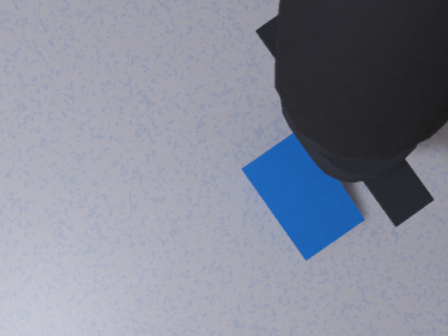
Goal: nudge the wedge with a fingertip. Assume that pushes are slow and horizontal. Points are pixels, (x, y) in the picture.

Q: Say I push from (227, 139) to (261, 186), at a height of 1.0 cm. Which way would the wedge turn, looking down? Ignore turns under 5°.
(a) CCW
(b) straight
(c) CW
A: a

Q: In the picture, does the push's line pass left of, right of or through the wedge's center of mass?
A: Left of it

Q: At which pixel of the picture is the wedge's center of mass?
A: (296, 183)

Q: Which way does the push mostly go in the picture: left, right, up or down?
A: down
